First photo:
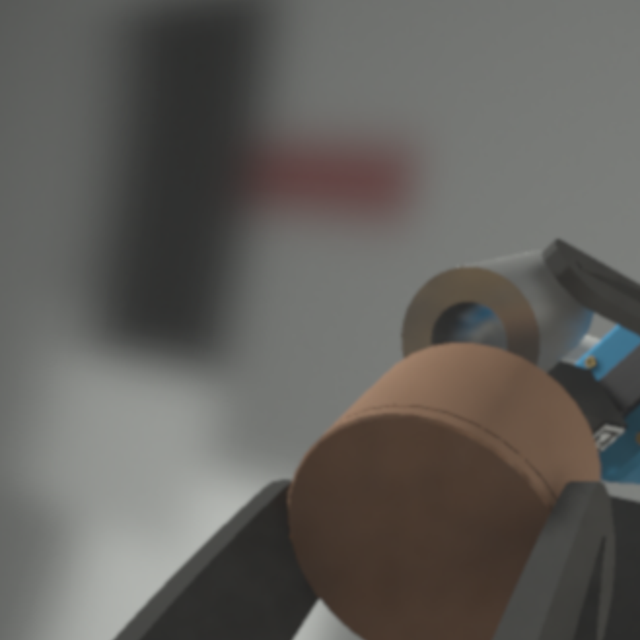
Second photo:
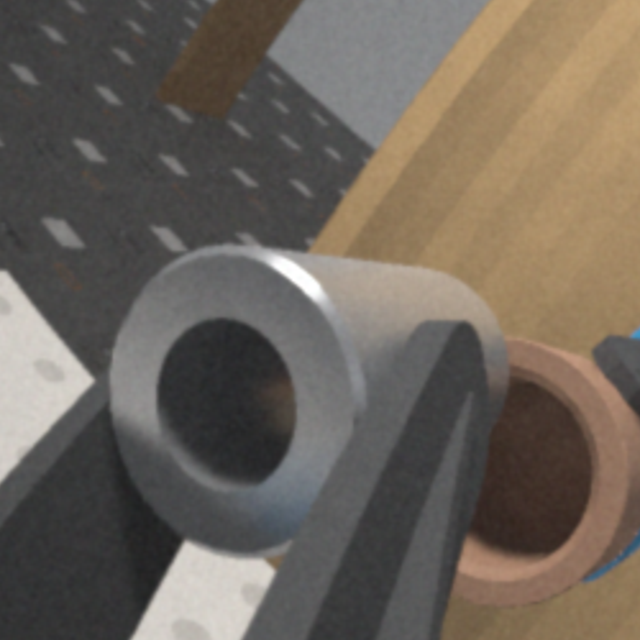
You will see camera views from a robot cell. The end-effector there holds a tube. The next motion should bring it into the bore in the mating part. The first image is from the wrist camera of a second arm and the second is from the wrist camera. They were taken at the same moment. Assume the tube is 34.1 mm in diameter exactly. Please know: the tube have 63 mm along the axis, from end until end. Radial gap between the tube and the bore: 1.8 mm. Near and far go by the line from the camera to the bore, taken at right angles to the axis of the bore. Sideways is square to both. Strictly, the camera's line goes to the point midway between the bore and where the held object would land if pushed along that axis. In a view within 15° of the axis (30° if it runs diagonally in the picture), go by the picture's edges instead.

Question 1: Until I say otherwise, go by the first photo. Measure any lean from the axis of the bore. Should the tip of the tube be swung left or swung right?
It should be swung right.
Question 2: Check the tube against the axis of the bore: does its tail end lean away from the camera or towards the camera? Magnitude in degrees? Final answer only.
5° away
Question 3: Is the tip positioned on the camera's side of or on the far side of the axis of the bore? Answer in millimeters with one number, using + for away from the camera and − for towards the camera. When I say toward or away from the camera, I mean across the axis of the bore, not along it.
-8.5
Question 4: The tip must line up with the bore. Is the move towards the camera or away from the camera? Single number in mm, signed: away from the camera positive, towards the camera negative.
+8.5
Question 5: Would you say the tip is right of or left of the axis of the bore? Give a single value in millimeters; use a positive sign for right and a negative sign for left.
-17.4
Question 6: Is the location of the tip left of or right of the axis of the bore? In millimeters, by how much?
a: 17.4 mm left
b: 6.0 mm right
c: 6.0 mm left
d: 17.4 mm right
a
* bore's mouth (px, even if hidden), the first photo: (475, 466)
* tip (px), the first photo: (468, 342)
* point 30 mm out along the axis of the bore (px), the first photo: (512, 406)
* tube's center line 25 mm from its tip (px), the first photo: (502, 324)
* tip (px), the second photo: (413, 369)
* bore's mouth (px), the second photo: (495, 472)
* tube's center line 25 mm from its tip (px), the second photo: (356, 379)
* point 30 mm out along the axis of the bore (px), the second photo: (434, 480)
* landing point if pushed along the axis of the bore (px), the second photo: (464, 377)
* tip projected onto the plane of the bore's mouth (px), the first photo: (429, 383)
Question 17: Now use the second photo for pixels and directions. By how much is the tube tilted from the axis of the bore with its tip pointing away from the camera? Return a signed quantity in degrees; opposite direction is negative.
+5
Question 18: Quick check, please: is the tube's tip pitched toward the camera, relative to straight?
No
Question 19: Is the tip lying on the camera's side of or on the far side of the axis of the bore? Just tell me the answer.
far side
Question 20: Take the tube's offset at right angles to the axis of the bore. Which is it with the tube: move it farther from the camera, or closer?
Move it closer to the camera, 6.5 mm.
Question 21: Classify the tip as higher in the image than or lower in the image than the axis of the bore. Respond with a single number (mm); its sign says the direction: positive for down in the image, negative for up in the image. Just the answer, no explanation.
-18.3
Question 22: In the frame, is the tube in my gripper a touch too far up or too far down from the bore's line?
up
